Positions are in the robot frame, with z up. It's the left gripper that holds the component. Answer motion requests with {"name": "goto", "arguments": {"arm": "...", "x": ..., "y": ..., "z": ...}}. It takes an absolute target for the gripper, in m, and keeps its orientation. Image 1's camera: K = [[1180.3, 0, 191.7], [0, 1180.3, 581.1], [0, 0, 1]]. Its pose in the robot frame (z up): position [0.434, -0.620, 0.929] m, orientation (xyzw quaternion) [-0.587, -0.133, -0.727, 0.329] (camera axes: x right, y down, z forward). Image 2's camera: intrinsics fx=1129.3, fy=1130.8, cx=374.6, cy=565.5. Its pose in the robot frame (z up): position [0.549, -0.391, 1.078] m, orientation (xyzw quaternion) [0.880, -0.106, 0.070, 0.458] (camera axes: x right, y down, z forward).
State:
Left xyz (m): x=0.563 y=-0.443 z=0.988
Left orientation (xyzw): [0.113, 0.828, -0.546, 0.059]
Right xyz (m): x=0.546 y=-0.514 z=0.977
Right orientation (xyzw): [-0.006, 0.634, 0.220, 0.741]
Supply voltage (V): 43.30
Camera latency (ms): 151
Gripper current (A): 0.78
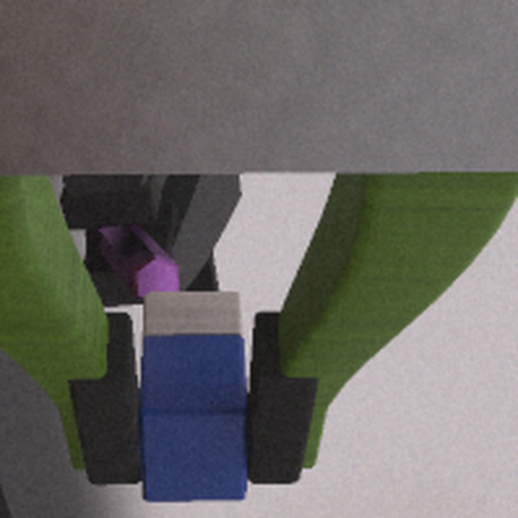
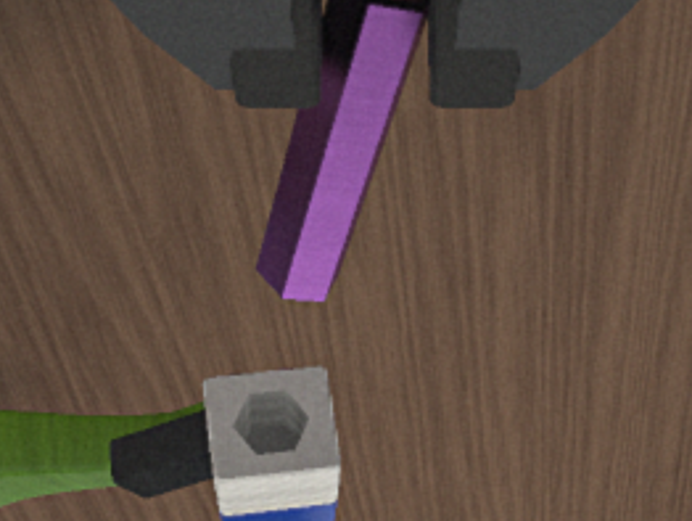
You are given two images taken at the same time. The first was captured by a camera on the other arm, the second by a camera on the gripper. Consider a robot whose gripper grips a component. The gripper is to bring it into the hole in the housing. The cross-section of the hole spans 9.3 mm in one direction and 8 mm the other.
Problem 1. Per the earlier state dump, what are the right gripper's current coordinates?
x=0.546 y=-0.514 z=0.977

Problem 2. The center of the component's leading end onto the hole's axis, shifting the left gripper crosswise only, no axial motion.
{"name": "goto", "arguments": {"arm": "left", "x": 0.559, "y": -0.444, "z": 0.993}}
